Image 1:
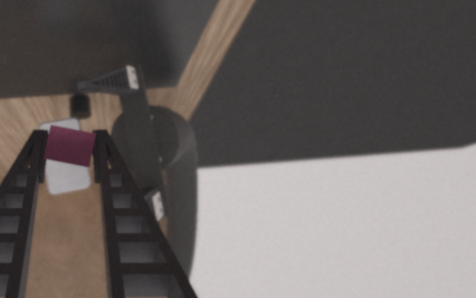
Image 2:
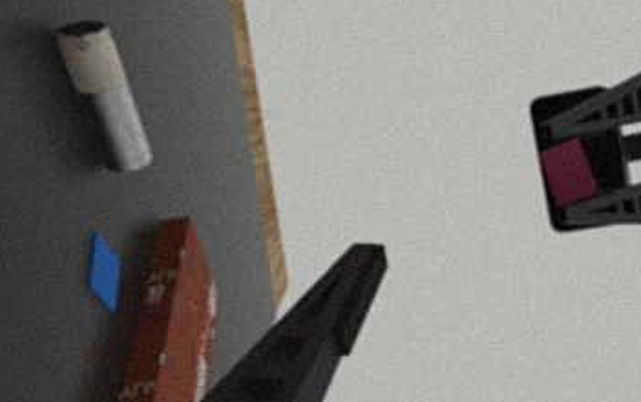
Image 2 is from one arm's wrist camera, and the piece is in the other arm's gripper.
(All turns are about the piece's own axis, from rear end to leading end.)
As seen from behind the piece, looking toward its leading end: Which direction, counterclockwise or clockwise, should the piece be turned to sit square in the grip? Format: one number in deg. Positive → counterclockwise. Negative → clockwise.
11
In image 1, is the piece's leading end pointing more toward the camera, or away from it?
Away
